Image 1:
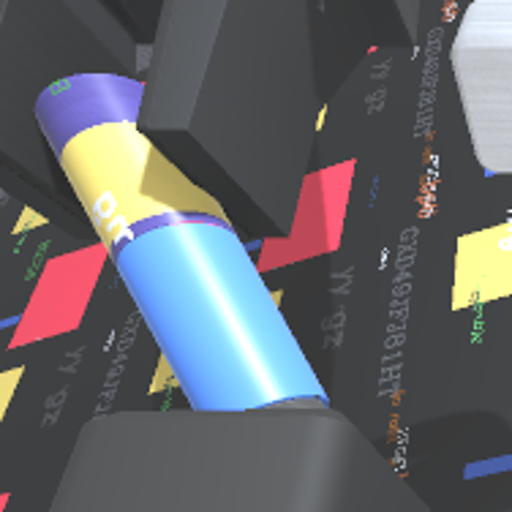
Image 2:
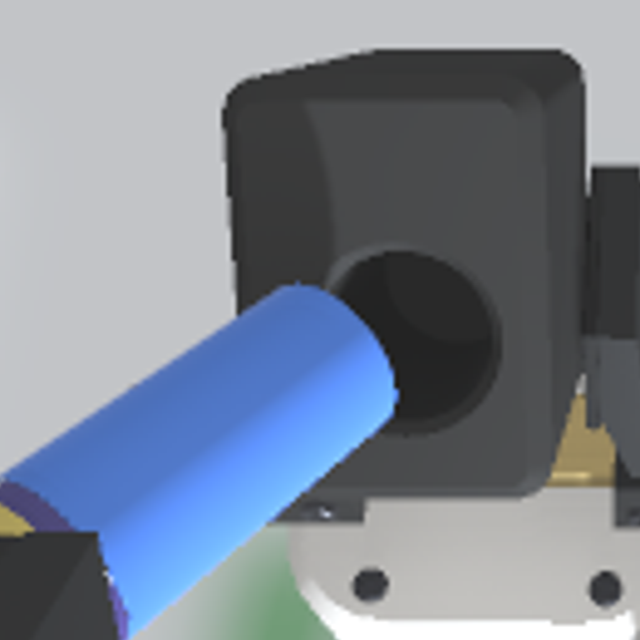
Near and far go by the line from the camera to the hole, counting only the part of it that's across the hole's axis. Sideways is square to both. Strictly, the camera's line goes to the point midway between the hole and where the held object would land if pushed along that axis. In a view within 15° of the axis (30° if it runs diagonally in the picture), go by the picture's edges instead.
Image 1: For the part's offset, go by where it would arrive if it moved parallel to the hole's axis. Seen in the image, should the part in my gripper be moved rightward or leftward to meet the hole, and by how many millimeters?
Rightward, 3.5 mm
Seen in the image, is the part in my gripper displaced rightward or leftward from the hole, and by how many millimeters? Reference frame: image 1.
Leftward, 3.5 mm
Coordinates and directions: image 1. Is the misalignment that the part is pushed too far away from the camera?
Yes
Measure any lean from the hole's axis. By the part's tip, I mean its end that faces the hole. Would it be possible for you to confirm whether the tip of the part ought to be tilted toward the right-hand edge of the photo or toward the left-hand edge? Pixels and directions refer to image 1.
It ought to be tilted toward the left-hand edge.
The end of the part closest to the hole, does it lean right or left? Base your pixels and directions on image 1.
It leans right.
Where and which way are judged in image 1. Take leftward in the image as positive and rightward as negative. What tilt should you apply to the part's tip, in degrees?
34.7°
